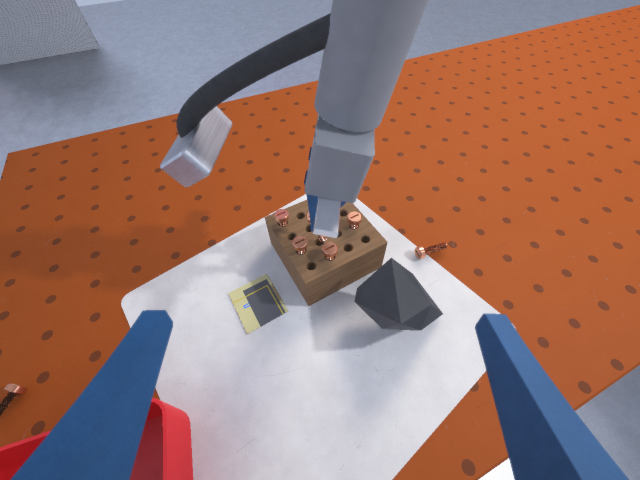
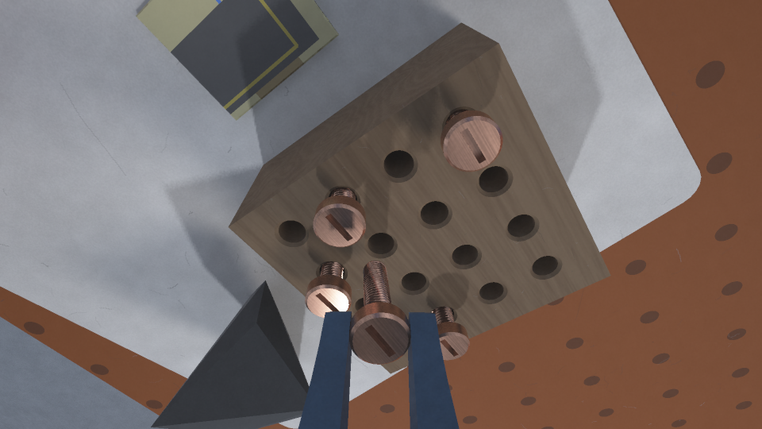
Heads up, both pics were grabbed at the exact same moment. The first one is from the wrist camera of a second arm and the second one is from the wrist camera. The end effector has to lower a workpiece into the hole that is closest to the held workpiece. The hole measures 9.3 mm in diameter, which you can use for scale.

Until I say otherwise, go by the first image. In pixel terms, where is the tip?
(323, 239)

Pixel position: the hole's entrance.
(319, 241)

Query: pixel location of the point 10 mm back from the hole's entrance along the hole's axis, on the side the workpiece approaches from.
(318, 235)

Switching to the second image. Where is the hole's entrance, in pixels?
(380, 245)

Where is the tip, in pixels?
(374, 270)

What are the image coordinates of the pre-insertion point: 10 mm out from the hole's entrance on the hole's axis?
(381, 264)

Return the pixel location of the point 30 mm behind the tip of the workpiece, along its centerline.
(379, 324)

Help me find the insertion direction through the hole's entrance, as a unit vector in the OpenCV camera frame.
[-0.02, -0.53, 0.85]

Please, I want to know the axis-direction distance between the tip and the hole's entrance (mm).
8 mm

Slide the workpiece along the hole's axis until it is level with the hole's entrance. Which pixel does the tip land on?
(374, 256)

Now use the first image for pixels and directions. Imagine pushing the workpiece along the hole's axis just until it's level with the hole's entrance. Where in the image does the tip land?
(323, 243)

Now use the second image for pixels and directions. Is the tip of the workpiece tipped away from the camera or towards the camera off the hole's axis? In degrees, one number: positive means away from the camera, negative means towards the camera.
13.0

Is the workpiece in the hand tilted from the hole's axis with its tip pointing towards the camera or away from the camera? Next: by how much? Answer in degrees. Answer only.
Away, 13.0°

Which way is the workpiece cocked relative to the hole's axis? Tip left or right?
Left

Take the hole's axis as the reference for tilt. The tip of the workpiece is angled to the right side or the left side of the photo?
It is angled to the left side.

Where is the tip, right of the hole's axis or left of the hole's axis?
Left

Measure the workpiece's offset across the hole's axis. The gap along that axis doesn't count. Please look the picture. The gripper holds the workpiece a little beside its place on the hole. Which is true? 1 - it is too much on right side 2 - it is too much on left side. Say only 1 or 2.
2

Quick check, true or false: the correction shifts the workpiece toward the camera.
True

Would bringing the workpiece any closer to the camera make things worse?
No
